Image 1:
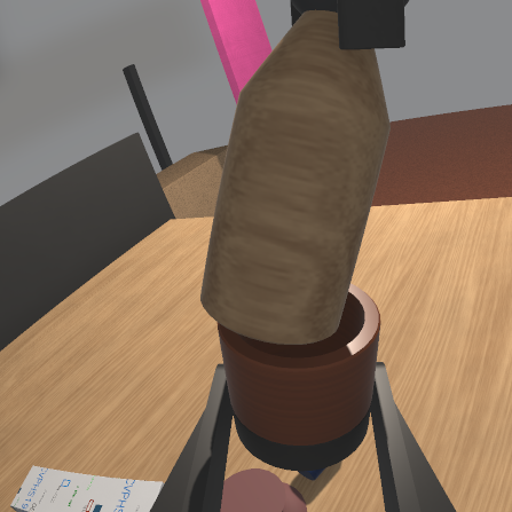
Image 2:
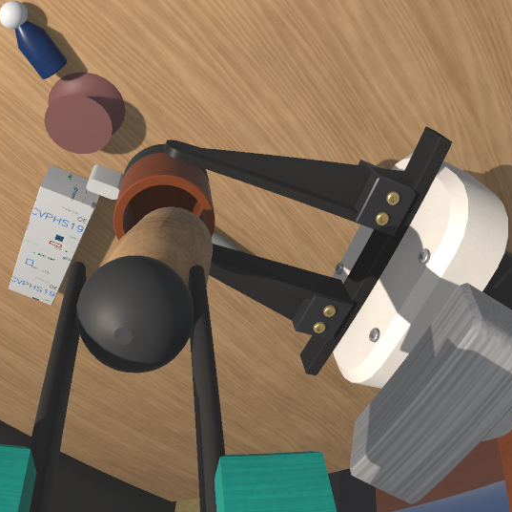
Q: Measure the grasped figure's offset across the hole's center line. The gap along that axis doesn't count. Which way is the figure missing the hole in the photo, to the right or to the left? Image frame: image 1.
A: It's missing it to the left.

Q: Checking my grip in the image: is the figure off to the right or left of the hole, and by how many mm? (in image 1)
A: Left, 5 mm

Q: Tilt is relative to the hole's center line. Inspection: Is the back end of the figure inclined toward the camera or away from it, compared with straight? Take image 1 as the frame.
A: The back end is inclined 11° away from the camera.

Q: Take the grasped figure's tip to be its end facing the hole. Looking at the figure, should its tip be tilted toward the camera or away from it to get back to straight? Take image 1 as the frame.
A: away

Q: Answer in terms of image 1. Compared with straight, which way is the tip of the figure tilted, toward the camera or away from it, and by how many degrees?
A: Toward the camera, 11°

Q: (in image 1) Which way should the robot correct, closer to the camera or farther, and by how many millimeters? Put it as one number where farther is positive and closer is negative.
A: +4 mm

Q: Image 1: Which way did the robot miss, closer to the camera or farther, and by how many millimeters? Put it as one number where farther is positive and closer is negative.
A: -4 mm

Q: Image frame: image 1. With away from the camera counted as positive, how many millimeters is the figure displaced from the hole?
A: -4 mm

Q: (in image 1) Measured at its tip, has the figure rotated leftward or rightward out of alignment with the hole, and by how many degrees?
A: Leftward, 14°

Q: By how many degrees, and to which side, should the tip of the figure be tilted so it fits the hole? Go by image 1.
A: 14° to the right

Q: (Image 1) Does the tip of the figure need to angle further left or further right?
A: Further right
